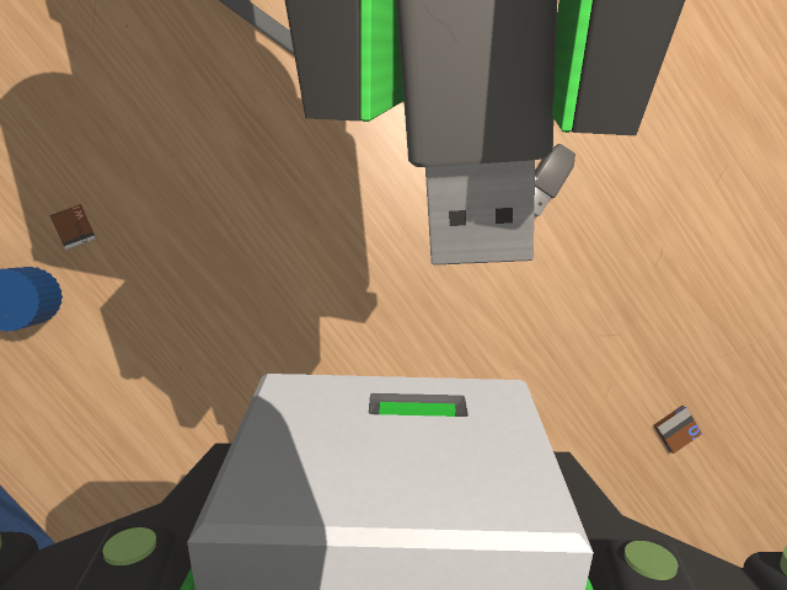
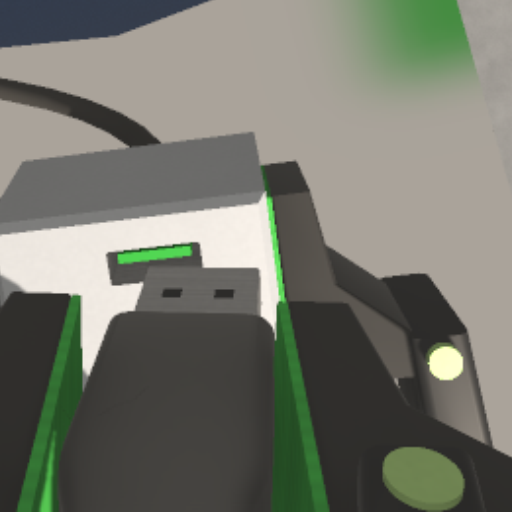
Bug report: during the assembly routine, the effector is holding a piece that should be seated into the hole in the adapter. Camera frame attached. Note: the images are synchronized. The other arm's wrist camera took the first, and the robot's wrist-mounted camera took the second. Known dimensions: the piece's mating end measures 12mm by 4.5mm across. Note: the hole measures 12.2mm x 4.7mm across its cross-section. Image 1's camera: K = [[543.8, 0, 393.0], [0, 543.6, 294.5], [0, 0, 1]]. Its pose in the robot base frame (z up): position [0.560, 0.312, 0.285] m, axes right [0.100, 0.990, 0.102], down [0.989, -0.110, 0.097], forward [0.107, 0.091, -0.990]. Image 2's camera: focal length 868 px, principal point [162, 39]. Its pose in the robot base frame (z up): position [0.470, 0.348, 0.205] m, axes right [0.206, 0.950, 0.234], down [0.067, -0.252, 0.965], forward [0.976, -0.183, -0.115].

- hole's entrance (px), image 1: [417, 404]
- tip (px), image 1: [481, 257]
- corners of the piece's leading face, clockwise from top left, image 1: [432, 253], [529, 248], [533, 261], [431, 266]
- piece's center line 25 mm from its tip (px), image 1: [475, 30]
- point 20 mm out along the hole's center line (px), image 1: [424, 253]
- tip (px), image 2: [204, 285]
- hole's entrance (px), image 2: [155, 264]
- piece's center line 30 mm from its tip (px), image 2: [164, 488]
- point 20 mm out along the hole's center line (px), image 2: [145, 349]
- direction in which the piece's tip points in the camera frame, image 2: [0.15, -0.23, 0.96]
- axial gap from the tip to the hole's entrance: 1.79 cm
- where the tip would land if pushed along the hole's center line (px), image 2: [204, 218]
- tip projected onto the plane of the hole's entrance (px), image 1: [470, 383]
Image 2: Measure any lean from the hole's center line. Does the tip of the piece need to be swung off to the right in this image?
No.
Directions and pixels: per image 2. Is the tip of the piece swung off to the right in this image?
Yes.
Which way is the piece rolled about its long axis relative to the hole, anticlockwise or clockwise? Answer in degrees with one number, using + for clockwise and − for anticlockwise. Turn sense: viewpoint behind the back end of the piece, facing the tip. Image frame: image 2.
5.0
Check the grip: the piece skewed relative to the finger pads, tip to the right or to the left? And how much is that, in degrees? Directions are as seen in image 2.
right, 6.6°
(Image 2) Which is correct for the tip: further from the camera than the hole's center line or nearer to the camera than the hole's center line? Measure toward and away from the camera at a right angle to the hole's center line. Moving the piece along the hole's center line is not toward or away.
nearer
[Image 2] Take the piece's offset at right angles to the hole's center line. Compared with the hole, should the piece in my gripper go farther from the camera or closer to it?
It should go farther from the camera.
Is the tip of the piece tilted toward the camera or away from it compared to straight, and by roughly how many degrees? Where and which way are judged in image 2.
Toward the camera, 2.1°
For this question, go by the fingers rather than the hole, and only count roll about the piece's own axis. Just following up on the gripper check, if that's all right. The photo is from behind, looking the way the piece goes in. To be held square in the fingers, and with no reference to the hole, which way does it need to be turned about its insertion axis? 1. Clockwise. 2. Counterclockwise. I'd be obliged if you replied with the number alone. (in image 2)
1
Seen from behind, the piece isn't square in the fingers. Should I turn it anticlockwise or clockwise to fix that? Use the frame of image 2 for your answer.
clockwise
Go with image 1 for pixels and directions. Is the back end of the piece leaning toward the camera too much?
Yes
